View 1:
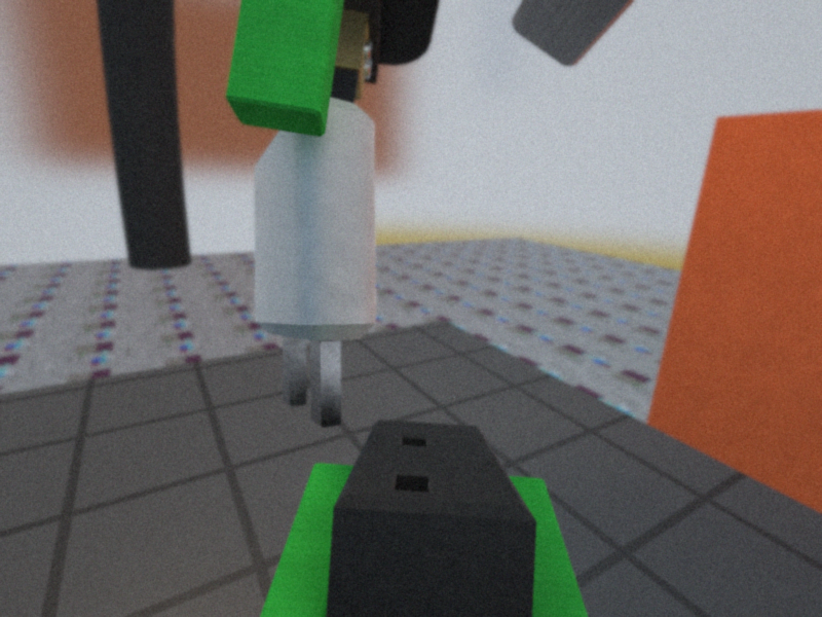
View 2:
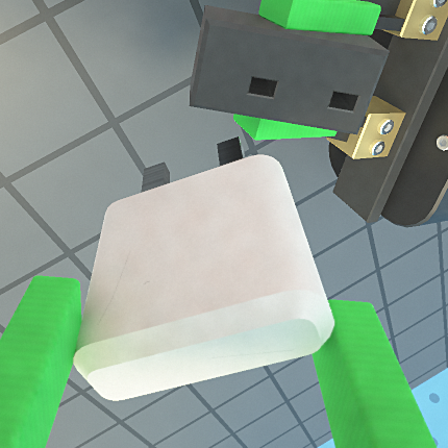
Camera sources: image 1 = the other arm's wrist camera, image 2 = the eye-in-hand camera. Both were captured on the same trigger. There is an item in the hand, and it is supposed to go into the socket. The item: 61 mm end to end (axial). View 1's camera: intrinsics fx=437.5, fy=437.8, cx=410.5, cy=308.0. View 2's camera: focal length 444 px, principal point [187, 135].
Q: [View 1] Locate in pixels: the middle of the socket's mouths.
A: [413, 457]

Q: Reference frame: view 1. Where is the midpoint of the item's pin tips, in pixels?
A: [308, 413]

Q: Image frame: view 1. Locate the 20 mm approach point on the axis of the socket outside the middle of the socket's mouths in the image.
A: [420, 332]

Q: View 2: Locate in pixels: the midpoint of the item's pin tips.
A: [192, 157]

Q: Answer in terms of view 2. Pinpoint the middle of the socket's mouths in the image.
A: [303, 94]

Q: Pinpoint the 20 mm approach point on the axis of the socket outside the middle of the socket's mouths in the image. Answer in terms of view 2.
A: [322, 127]

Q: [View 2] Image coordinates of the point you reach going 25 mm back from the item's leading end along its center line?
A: [195, 216]

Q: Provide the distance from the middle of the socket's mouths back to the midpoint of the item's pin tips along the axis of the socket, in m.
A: 0.001

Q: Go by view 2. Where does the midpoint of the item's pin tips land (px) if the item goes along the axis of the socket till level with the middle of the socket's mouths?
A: [192, 155]

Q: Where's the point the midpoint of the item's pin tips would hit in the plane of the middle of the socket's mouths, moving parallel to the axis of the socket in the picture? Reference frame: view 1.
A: [308, 417]

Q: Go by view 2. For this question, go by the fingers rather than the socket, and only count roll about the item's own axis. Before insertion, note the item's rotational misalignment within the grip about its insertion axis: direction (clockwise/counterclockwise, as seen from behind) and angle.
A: Counterclockwise, 25°

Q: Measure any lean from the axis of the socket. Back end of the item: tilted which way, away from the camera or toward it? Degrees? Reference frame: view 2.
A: Away from the camera, 5°

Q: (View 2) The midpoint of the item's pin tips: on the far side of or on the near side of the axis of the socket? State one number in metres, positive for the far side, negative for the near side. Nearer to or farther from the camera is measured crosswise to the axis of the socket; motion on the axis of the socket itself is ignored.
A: 0.011

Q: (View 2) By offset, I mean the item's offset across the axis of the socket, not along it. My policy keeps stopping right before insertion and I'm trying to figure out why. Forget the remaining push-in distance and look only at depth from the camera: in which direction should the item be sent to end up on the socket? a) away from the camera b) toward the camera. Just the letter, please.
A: b

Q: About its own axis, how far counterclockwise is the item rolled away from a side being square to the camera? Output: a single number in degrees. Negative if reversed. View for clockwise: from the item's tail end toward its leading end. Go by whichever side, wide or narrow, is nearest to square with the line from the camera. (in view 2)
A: 20

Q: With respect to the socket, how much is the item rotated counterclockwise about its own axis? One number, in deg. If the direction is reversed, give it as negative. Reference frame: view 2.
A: 32

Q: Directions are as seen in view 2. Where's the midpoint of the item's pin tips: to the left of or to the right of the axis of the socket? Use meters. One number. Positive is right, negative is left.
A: -0.033

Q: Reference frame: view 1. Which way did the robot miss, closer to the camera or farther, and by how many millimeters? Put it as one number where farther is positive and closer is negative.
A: +28 mm

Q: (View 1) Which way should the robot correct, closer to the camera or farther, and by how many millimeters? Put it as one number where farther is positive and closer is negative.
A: -28 mm

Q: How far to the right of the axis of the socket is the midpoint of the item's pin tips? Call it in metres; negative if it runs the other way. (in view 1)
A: -0.020

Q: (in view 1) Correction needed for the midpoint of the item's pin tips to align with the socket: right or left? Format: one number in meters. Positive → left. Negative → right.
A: -0.020
